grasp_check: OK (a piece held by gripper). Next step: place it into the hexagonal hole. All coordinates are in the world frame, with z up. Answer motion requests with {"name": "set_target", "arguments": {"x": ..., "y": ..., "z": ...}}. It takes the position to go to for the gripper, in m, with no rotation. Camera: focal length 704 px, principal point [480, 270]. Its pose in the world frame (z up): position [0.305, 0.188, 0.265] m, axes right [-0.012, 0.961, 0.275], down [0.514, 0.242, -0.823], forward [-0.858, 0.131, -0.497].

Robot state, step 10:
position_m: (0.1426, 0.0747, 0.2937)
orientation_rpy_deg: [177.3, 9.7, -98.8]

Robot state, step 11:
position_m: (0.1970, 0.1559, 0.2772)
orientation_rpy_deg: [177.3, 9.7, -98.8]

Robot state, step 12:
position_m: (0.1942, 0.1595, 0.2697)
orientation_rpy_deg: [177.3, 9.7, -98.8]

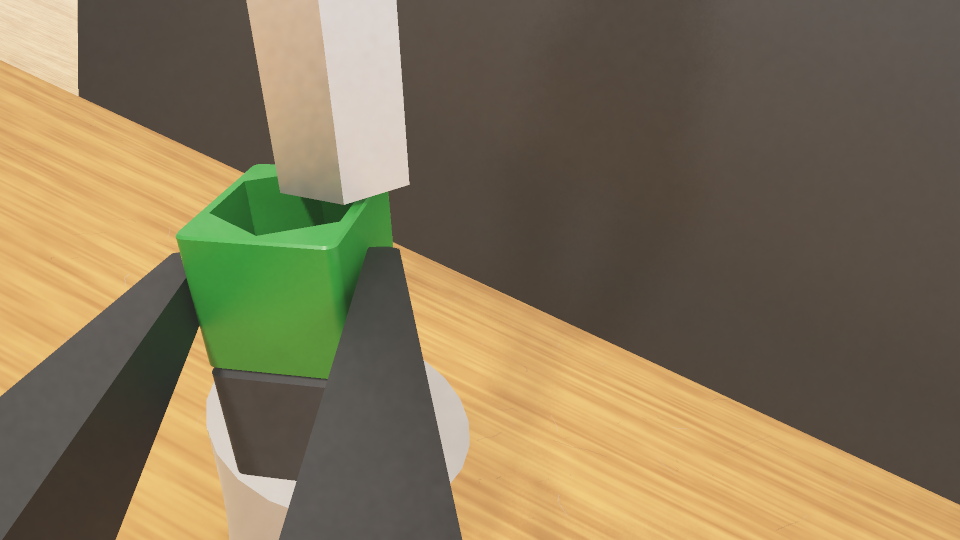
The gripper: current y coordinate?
0.1595

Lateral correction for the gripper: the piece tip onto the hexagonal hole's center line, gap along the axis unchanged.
{"name": "set_target", "arguments": {"x": 0.2022, "y": 0.1518, "z": 0.2674}}
